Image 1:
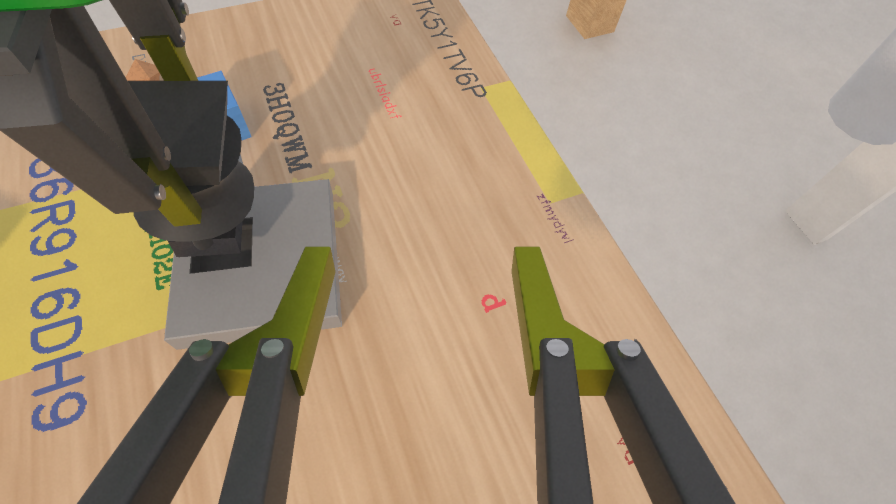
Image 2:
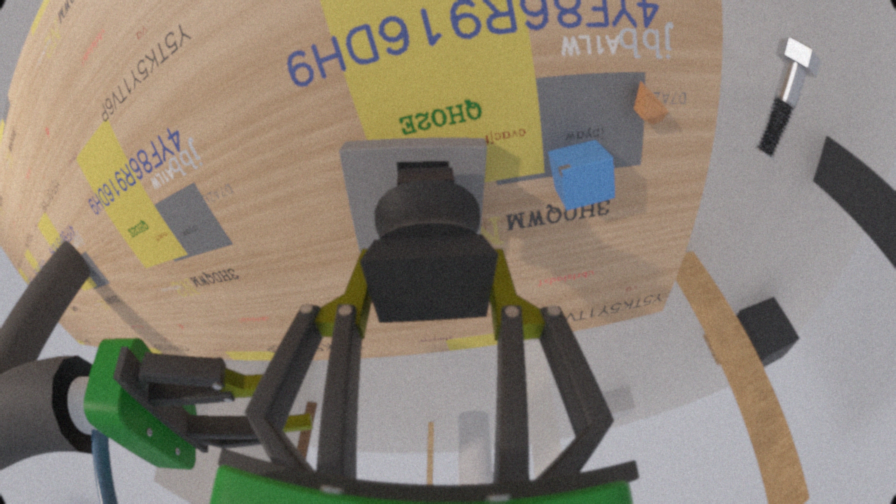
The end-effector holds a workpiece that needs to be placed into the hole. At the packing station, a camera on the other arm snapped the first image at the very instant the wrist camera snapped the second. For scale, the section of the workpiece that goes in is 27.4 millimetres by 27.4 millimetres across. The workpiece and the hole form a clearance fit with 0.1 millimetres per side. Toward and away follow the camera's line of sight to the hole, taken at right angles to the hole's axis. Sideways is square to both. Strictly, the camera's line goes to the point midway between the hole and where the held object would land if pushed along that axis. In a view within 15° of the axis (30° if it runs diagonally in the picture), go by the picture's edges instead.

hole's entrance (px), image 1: (222, 244)
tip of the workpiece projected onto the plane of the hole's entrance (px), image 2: (427, 181)
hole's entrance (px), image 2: (423, 184)

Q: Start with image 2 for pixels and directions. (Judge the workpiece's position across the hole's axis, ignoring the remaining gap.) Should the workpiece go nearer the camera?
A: No

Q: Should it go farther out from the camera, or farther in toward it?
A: Farther out from the camera, 2 mm.
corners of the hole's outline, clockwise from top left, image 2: (397, 162), (448, 161), (448, 205), (401, 205)
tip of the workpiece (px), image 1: (212, 232)

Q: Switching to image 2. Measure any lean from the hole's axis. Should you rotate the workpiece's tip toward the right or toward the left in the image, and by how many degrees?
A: Toward the right, 5°

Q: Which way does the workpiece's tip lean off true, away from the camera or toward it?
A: Toward

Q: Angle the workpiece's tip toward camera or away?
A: away
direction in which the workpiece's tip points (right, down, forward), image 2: [-0.08, -0.72, 0.69]
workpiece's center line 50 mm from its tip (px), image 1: (179, 157)
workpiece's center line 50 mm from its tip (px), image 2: (429, 258)

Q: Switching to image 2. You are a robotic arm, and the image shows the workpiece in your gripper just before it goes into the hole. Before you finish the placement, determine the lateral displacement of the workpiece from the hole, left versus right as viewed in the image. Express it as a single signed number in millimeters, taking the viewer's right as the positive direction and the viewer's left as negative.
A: +2 mm

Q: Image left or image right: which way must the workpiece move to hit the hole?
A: Image left
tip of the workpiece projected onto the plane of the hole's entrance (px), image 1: (218, 241)
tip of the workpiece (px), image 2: (426, 188)

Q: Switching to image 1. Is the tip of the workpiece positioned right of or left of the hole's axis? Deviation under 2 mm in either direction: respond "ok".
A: ok

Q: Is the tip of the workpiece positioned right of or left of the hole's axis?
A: left
